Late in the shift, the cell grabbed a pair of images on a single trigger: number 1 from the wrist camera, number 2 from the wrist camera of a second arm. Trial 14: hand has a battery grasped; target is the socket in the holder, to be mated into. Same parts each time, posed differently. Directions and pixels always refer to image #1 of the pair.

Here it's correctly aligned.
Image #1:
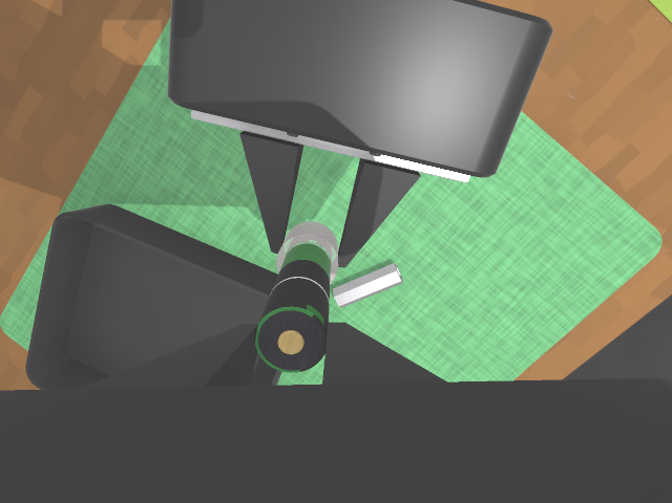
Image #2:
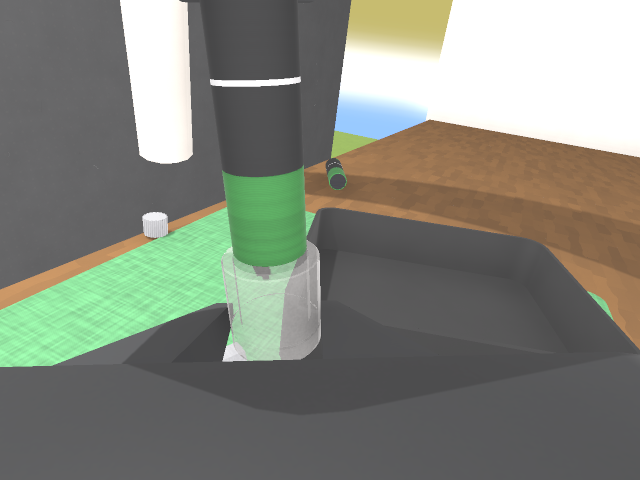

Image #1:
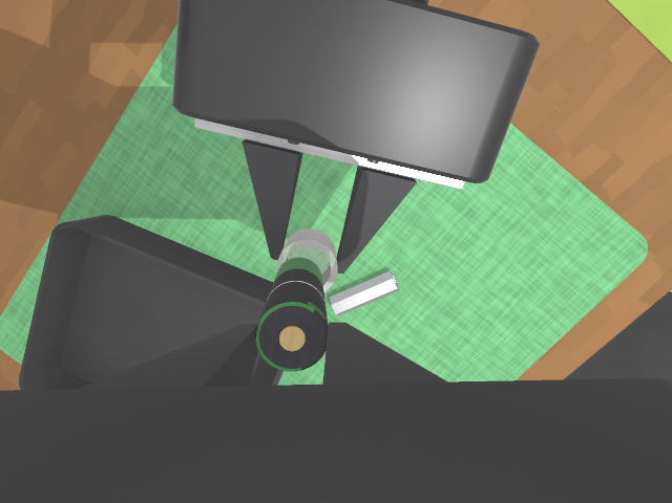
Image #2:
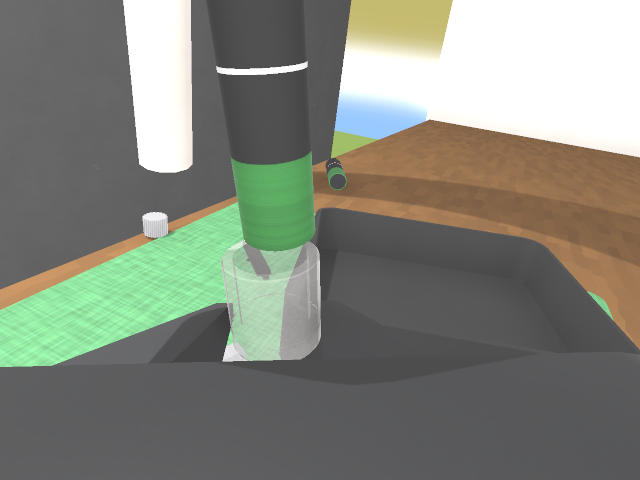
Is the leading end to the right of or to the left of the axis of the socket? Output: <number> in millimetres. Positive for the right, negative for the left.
-3

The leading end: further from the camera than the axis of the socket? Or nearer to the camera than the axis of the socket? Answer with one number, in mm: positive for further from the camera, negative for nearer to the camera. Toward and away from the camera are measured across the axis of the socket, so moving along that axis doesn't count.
4

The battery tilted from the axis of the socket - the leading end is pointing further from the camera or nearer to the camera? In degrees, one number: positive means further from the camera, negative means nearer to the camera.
4

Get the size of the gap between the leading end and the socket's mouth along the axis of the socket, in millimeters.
5

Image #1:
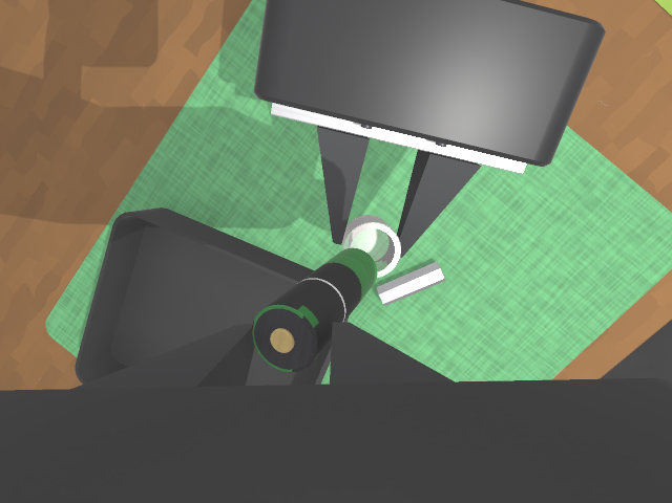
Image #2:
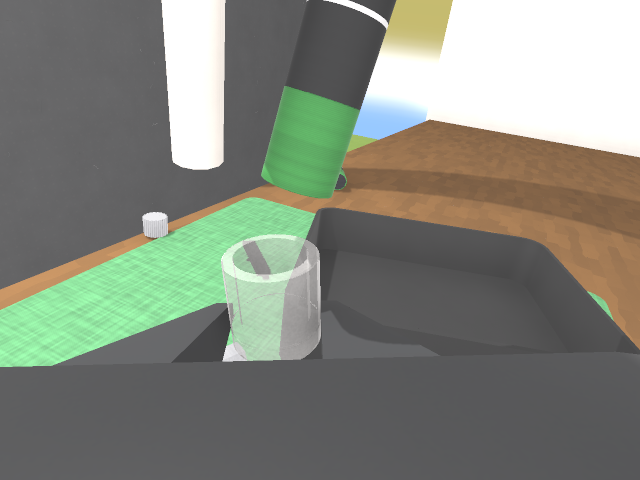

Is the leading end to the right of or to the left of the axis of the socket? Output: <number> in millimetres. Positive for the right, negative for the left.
-9

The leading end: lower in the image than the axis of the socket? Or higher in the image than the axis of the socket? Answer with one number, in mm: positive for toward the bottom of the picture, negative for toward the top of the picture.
5

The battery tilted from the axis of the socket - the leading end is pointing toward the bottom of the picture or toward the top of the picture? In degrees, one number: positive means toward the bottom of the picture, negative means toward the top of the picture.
-3

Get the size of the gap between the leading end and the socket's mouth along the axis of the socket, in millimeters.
18
